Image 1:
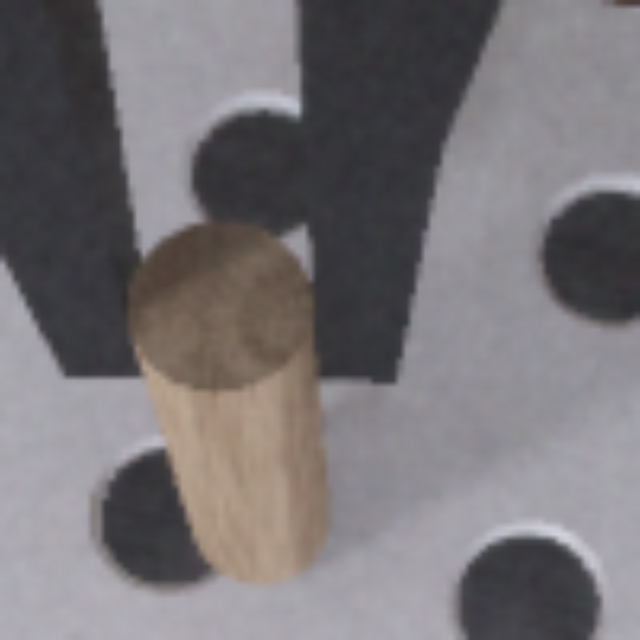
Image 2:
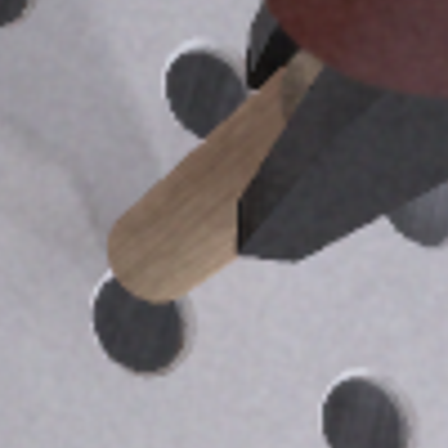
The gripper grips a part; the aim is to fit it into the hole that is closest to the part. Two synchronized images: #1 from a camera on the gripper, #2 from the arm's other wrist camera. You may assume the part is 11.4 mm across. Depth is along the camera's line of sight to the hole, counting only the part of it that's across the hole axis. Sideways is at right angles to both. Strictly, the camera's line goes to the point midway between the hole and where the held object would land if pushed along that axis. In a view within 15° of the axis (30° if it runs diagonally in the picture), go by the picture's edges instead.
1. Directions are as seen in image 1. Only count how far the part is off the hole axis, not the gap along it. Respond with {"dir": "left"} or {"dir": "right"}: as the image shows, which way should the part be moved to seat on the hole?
{"dir": "left"}
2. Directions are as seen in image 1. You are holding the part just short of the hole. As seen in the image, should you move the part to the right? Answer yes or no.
No
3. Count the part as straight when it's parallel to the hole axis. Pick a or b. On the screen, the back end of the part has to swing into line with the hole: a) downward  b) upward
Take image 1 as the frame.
a
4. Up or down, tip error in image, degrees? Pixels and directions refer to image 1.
Down 8°
